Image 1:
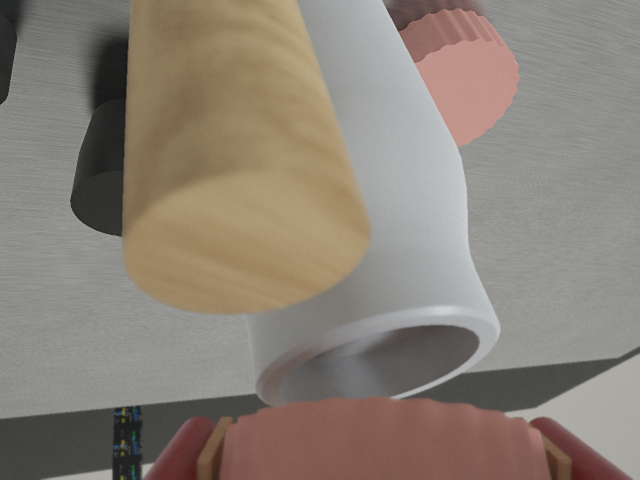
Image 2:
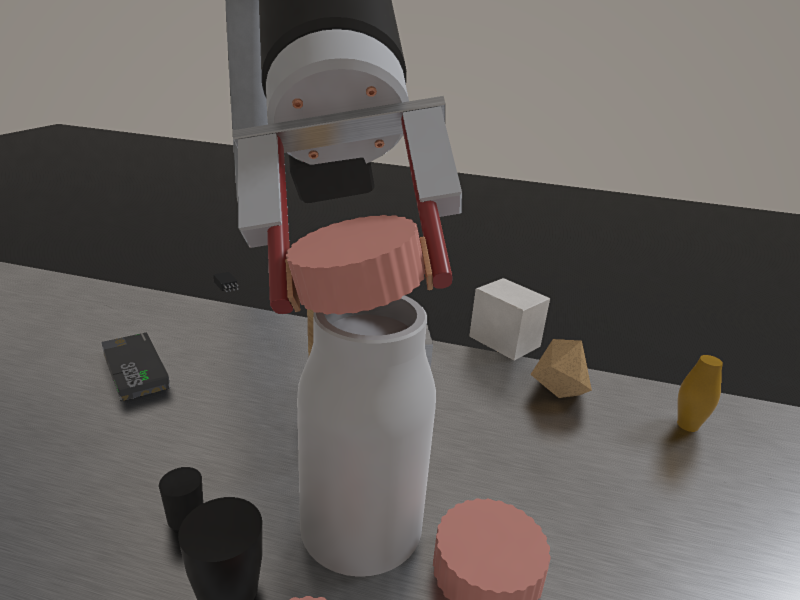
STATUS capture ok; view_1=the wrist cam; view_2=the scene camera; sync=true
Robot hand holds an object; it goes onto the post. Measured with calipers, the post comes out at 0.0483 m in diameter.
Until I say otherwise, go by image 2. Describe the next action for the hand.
Tilt the object's rear end 14° right, pivoting on its leading end. Shift the object 4.2 mm right and 1.0 mm to the near side. Then push it straight on.
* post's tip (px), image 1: (380, 371)
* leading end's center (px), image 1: (379, 446)
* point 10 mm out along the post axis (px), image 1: (395, 424)
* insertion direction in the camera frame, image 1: [-0.21, -0.81, 0.55]
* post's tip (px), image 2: (370, 312)
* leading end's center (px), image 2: (362, 282)
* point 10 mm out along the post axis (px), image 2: (371, 290)
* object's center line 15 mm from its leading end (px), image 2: (354, 249)
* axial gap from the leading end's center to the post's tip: 13.3 mm
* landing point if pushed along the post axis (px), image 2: (361, 310)
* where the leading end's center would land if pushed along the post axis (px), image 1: (360, 374)
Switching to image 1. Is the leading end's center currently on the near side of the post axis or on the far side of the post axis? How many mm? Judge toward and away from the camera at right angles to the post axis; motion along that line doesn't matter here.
near side, 1.8 mm
